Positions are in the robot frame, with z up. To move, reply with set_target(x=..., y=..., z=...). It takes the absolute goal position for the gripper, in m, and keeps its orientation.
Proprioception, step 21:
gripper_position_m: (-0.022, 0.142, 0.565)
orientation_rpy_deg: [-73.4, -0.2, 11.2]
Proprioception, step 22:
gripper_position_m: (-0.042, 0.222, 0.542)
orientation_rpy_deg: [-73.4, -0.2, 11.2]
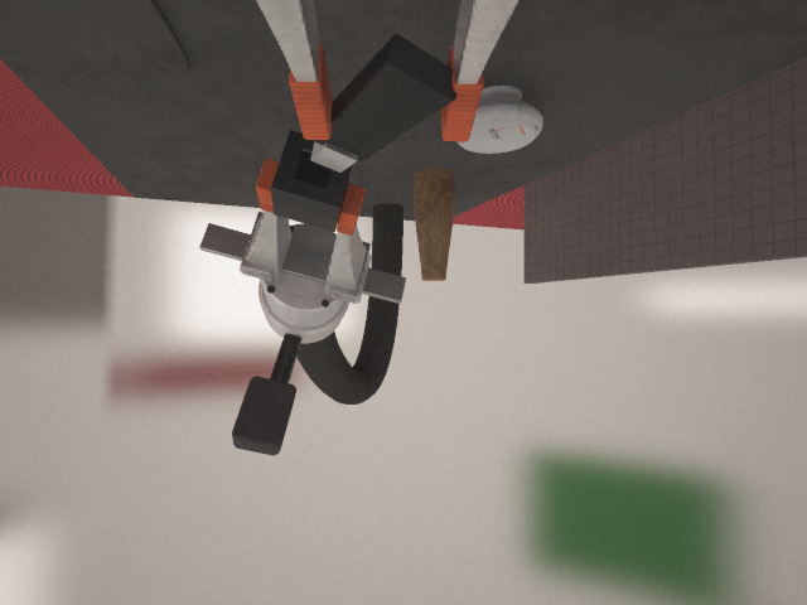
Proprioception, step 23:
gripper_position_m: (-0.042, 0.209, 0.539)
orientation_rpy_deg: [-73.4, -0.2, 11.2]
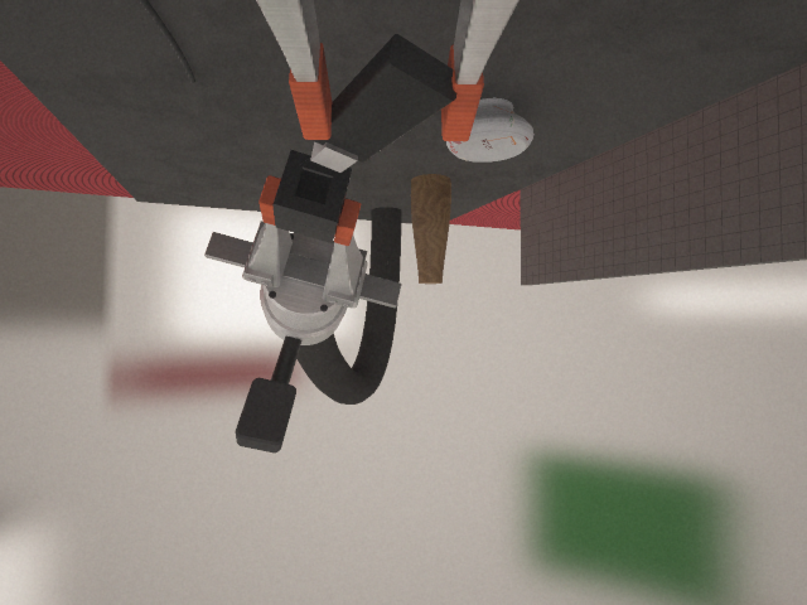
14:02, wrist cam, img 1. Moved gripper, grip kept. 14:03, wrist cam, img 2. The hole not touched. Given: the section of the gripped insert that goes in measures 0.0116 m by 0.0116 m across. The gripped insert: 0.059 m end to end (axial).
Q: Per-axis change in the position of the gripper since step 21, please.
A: (-0.020, 0.067, -0.026)
